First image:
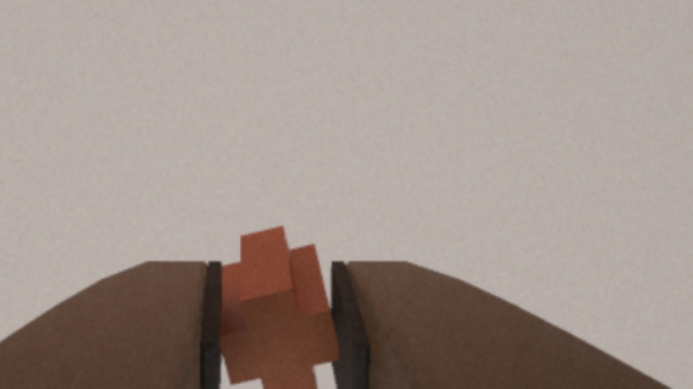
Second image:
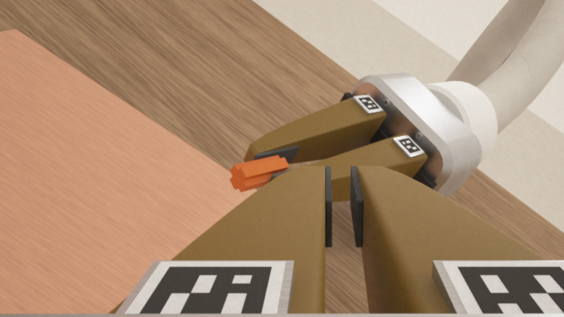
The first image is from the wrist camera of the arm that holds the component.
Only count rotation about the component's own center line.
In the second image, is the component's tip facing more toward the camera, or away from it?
Toward
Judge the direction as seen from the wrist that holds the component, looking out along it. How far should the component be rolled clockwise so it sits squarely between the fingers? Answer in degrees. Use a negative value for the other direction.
14
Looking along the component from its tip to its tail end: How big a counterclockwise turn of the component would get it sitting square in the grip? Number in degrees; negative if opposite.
14
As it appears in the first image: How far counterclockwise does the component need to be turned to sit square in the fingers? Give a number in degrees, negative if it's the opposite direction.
-14
